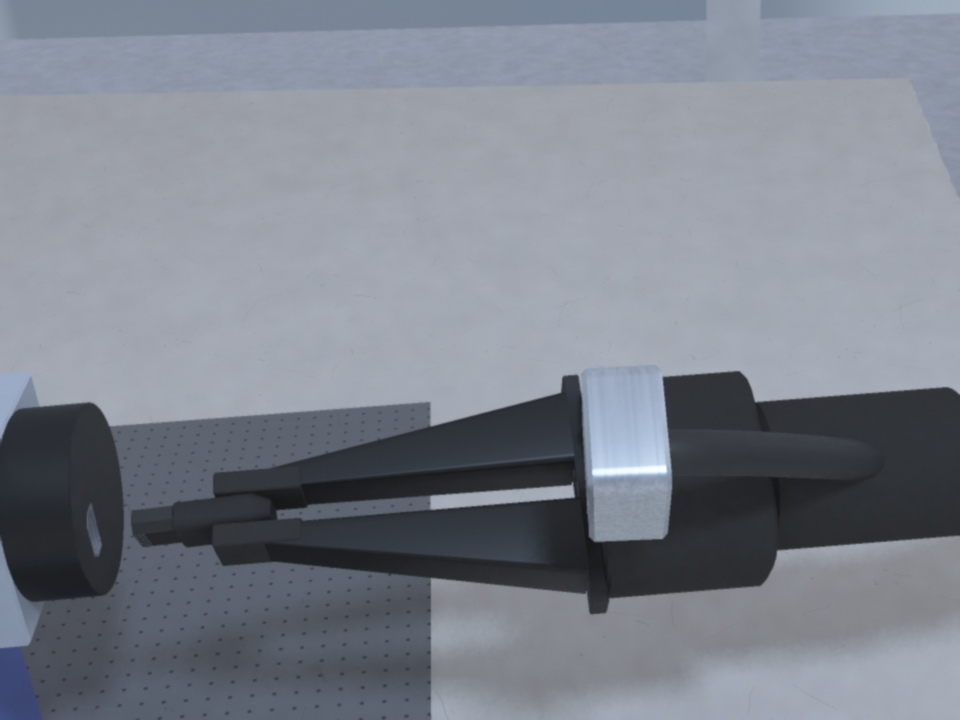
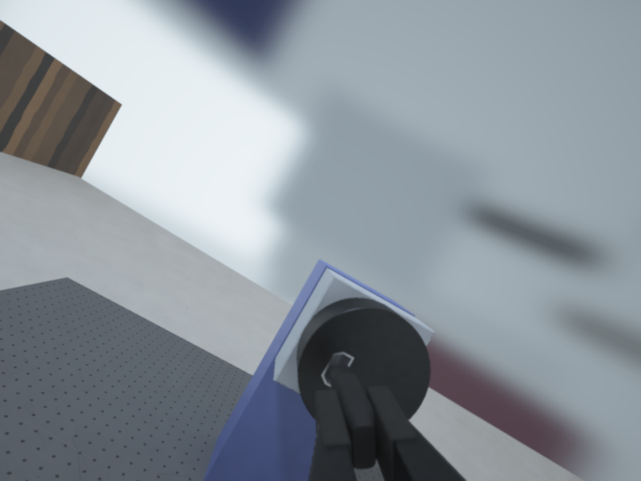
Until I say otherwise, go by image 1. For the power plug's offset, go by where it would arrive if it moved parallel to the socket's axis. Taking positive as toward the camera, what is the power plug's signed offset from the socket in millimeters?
+0.8 mm
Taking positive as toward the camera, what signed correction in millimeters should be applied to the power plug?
-0.8 mm
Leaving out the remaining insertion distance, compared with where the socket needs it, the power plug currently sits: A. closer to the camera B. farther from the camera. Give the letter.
A
